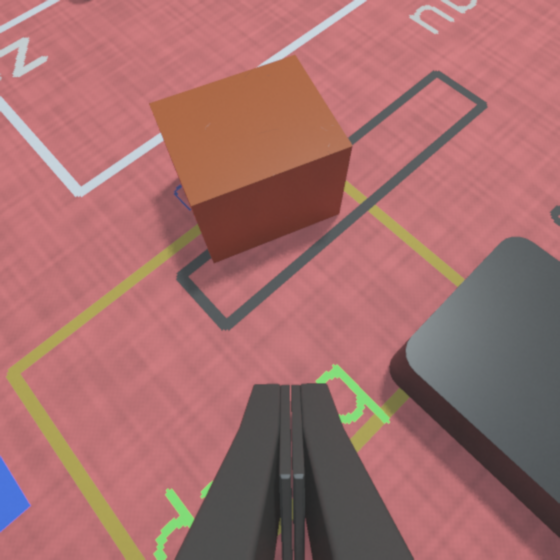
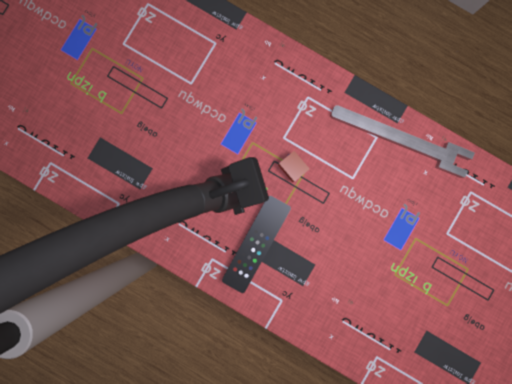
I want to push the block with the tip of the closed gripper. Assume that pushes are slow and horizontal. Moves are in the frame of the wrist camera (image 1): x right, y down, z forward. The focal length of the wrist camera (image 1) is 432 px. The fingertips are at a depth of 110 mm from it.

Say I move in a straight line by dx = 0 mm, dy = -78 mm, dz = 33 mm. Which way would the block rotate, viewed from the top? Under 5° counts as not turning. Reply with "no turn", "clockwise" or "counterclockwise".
counterclockwise

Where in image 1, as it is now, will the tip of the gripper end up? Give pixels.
[288, 153]

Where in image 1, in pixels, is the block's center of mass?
[252, 163]
